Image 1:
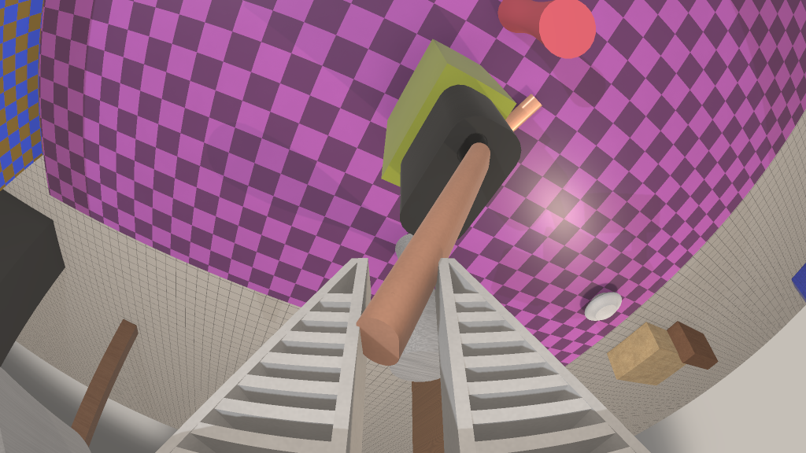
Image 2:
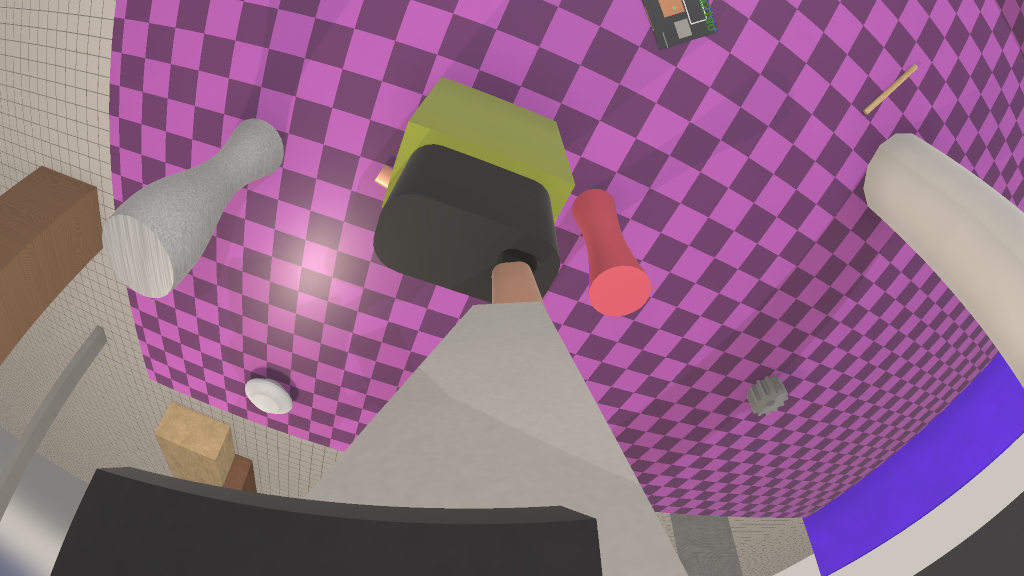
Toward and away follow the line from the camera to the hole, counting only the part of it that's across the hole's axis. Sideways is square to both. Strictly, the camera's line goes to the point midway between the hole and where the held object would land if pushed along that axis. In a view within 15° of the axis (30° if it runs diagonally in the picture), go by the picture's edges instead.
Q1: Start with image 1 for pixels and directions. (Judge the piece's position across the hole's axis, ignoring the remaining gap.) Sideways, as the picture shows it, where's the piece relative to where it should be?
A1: Too far right

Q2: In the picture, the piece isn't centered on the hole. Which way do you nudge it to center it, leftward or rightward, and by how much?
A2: Leftward, 1.1 mm

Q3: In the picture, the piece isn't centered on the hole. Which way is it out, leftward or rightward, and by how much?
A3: Rightward, 1.1 mm

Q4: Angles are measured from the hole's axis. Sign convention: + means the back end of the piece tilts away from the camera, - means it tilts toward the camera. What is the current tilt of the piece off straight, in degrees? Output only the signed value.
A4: -13.5

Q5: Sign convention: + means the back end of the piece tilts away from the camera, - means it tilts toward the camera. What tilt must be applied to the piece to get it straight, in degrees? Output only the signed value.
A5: +13.5

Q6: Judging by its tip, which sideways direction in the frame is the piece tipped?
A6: Right

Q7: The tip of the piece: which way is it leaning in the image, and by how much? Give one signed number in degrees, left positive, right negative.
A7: -17.4°

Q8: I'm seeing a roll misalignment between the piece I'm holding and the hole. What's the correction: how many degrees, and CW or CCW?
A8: 27.2° CW

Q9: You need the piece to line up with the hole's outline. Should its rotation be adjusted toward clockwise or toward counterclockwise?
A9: It should be adjusted toward clockwise.

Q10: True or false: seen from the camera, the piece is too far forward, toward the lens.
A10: False

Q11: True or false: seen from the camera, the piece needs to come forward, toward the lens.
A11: True
